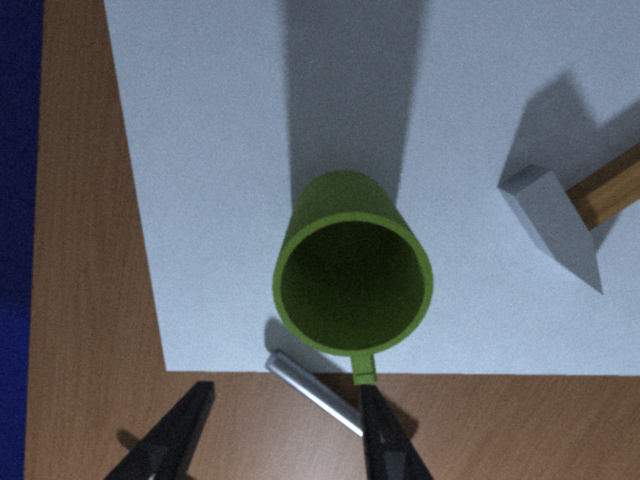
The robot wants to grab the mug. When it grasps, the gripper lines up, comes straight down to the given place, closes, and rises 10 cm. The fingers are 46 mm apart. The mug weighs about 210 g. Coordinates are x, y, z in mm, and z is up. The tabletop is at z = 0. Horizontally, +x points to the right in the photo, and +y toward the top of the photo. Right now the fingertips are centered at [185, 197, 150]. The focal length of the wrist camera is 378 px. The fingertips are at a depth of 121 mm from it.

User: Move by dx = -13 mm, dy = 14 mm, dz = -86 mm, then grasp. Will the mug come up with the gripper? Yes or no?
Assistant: Yes

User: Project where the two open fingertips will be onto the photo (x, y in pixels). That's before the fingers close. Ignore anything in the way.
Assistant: [234, 250] and [322, 252]

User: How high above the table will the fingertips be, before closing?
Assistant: 64 mm
